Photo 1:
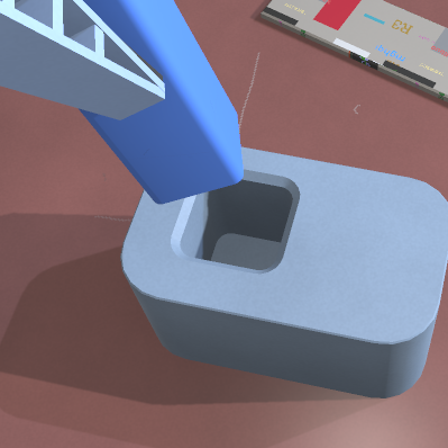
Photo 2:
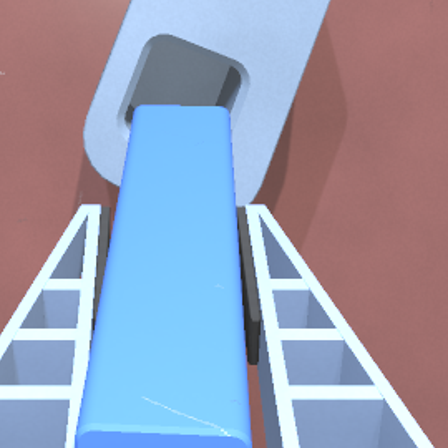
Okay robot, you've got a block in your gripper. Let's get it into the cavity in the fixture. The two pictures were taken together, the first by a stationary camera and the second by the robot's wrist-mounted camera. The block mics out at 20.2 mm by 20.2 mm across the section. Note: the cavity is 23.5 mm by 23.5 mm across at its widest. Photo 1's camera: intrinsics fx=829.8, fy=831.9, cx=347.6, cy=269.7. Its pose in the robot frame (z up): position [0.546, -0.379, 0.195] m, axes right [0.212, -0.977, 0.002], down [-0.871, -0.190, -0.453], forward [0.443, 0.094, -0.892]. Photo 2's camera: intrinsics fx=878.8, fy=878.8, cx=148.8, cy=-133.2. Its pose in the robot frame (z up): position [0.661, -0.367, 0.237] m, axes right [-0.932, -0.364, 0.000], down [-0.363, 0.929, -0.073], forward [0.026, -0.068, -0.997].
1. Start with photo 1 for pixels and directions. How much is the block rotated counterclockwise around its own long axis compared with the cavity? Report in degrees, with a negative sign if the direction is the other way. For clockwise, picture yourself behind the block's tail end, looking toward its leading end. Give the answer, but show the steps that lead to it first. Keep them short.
Across its leading end, its midline runs from (154, 169) to (239, 145)
Matched to the cavity, that would run from (157, 155) to (237, 158)
So it's rolled about 21° counterclockwise
Answer: 21

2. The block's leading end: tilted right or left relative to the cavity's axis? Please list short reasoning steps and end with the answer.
Leading end at (196, 157)
30 mm back along its center line: (132, 62)
If it were straight, that would be at (170, 61)
The difference has a component of 37.1 px left
At about 5.58 px/mm, that's 37.1 / 5.58 = 6.6 mm
Its tail end leans asin(6.6 / 30) = 13° that way, so its leading end points right
Answer: right

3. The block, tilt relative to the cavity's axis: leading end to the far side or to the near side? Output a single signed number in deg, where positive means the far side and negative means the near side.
-5

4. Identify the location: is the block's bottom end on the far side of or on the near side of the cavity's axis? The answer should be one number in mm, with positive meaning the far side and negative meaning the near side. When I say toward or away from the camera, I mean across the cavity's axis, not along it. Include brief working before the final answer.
Leading end at (196, 157), cavity at (236, 217)
Gap along the axis ≈ 24.4 mm
Pushed straight in, it lands at (212, 215)
Its miss has a component of 7.1 px to the far side
Scale that way ≈ 3.58 px/mm
Offset = 7.1 / 3.58 = 2.0 mm
Answer: 2.0

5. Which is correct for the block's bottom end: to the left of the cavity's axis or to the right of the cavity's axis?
left

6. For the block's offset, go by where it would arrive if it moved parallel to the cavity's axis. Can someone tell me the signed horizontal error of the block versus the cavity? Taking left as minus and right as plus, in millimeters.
-5.3 mm
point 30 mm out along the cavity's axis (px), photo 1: (219, 143)
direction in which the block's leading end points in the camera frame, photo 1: [0.24, 0.46, 0.86]
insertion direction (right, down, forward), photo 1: [0.00, 0.45, 0.89]
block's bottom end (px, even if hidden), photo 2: (181, 150)
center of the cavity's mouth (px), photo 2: (183, 101)
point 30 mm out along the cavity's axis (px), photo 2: (189, 129)
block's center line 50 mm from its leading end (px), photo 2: (173, 304)
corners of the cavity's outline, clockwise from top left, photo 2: (155, 36), (247, 72), (211, 166), (119, 129)
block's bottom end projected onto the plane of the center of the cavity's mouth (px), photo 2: (177, 124)

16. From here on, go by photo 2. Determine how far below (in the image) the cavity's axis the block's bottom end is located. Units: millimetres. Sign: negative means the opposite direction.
5.5

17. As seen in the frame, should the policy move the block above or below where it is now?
Above
